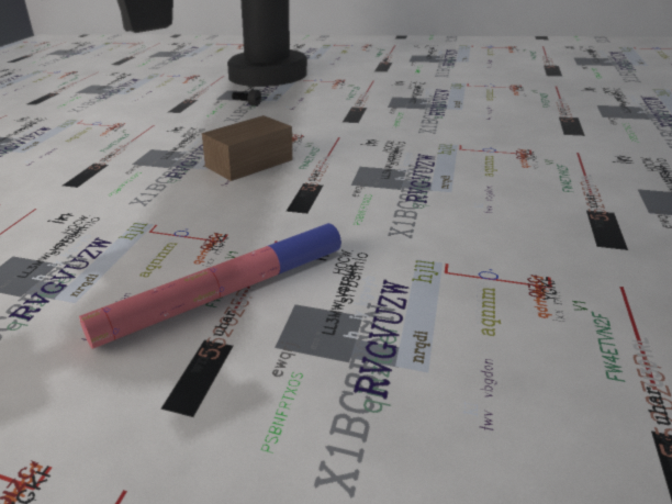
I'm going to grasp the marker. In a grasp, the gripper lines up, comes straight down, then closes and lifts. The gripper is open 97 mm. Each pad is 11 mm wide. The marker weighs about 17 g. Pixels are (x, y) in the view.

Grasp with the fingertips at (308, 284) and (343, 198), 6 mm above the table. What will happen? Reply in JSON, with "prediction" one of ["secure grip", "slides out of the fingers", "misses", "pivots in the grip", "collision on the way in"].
{"prediction": "slides out of the fingers"}
